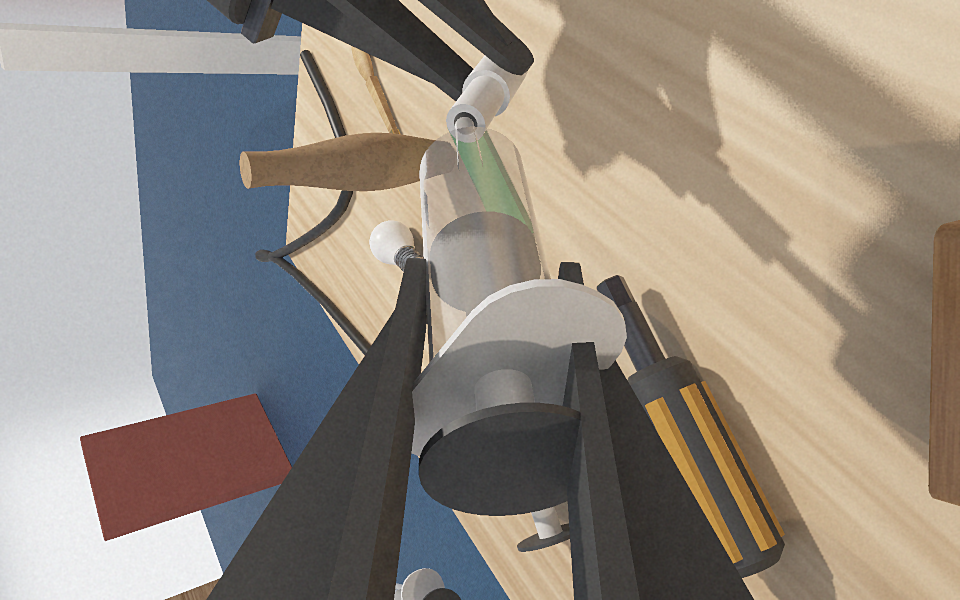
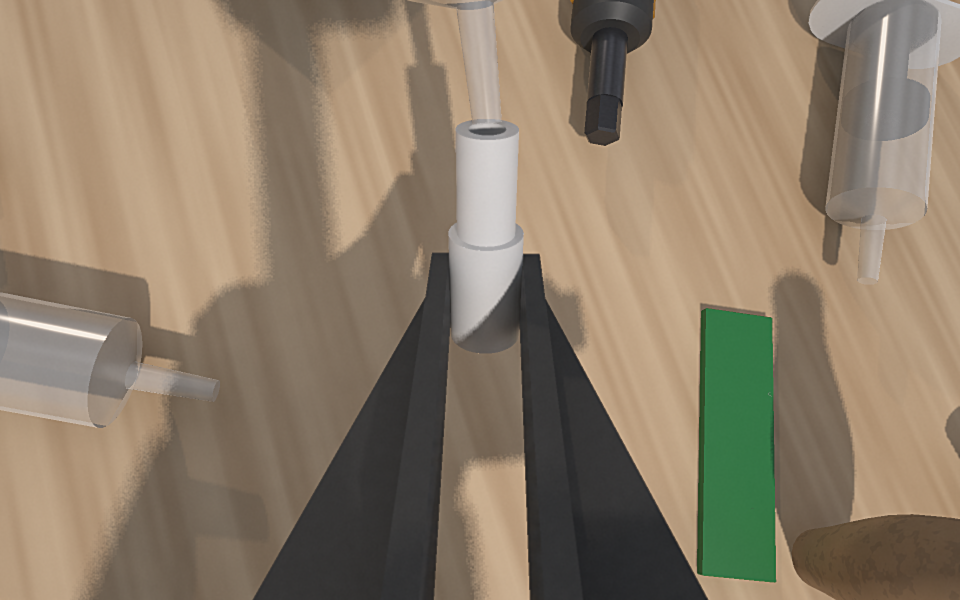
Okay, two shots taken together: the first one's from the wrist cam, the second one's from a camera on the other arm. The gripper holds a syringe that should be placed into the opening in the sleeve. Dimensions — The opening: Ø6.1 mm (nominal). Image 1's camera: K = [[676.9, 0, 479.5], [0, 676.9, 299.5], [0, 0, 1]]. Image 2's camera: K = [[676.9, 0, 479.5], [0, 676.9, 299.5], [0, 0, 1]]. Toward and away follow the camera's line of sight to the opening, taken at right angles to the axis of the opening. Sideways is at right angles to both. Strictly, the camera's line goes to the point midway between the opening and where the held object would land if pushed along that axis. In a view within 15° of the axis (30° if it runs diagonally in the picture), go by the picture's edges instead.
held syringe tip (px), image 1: (464, 125)
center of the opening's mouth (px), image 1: (465, 123)
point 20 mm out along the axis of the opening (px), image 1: (439, 161)
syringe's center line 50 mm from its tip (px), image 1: (483, 257)
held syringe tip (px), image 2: (487, 123)
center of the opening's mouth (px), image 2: (487, 129)
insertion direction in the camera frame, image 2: [-0.01, 0.84, 0.55]
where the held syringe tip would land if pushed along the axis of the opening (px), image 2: (487, 129)
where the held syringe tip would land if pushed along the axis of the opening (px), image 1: (465, 123)
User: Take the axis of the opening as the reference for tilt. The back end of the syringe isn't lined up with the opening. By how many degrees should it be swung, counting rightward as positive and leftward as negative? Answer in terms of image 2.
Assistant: +7°
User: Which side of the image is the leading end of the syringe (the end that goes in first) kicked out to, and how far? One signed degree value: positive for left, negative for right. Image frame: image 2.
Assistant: -7°
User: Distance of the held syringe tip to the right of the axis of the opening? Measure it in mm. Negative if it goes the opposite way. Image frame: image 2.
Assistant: 0
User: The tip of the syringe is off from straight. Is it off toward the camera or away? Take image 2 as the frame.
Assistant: toward
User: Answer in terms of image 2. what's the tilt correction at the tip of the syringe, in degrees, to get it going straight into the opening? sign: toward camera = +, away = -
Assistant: -21°
